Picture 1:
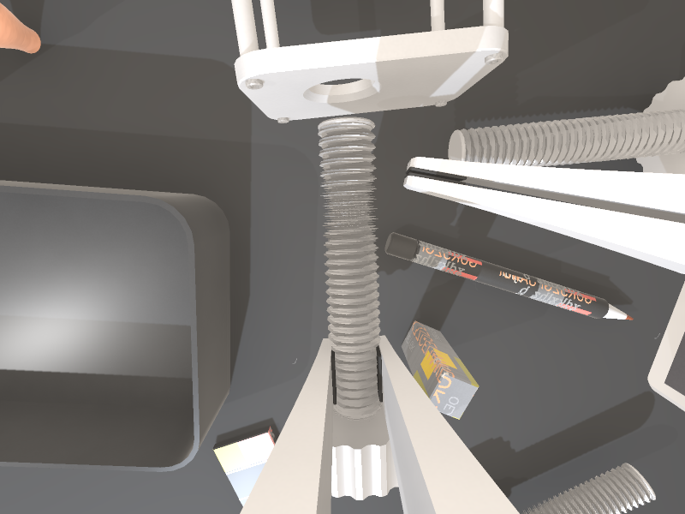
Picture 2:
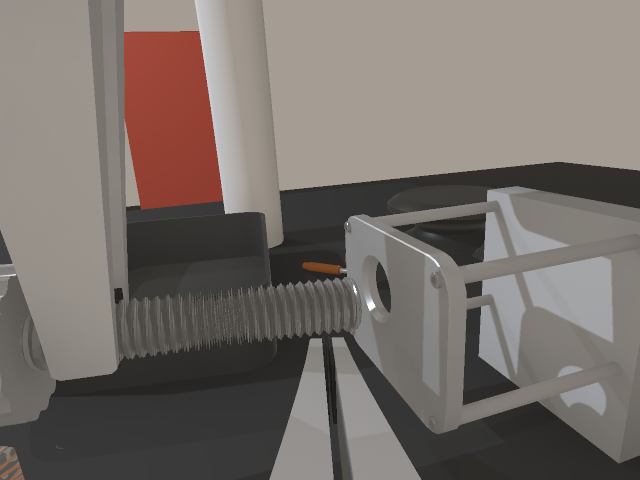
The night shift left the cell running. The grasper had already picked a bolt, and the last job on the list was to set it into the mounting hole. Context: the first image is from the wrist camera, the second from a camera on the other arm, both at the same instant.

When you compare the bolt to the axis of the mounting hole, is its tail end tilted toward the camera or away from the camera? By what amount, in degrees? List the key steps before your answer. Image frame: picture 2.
If it were straight, the bolt would be seen about 71° from end-on
It's seen about 73° from end-on
Its tail end leans 73 - 71 = 2° away from the camera, so its tip points toward the camera
Final answer: Away, 2 degrees
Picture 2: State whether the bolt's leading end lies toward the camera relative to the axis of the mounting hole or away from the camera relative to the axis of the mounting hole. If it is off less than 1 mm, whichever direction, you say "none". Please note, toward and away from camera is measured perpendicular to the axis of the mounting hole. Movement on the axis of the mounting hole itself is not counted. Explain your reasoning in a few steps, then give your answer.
Picture 2: tip at (353, 303), mounting hole at (375, 288)
Picture 1: tip at (346, 124), mounting hole at (342, 92)
Let g be the gap along the axis, d the offset away from picture 2's camera, and s the offset downward in picture 2
s ≈ 3.6 mm
In picture 2 it looks 8.9 mm out along the axis: 0.92 g + 0.39 d = 8.9
In picture 1 it looks 0.2 mm across the axis (right is positive): -0.92 d + 0.4 s = 0.2
Solving: g = 9.1 mm, d = 1.3 mm
Final answer: Away
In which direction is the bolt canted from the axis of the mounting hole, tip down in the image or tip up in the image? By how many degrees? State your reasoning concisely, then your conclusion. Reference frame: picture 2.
Tip at (353, 303)
50 mm back along its center line: (213, 319)
If it were straight, that would be at (215, 330)
The difference has a component of 11.6 px up in the image
At about 3.0 px/mm, that's 11.6 / 3.0 = 3.9 mm
Its tail end leans asin(3.9 / 50) = 4° that way, so its tip points down in the image
Final answer: Down, 4 degrees
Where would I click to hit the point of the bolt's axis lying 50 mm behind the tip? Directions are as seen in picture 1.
(351, 268)
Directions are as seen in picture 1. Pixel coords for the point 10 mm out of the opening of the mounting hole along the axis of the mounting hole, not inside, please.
(345, 125)
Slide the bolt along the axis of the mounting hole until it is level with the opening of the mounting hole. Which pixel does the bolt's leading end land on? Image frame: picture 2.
(375, 298)
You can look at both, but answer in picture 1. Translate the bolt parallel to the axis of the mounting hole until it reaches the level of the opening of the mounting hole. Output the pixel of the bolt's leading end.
(343, 95)
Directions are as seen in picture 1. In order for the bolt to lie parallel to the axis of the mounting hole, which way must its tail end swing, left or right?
Right
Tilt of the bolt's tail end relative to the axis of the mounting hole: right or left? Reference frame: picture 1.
Left
